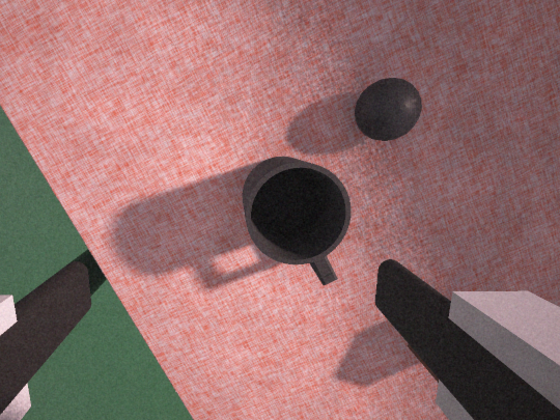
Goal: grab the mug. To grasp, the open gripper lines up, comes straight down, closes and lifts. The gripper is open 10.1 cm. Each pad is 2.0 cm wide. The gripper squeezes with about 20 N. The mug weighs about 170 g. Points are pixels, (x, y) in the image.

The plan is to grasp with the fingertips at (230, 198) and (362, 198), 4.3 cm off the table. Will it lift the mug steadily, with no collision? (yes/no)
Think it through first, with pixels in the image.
Way in: clear.
The fingers overlap it by 3.2 cm from their tips.
Width at the pads: 6.9 cm
Once gripped, the pads press on it head-on.
Weight: about 170 g
Center of mass: (290, 209), 1.1 cm horizontally from the middle of where it's gripped
The pads can hold that.
Answer: yes
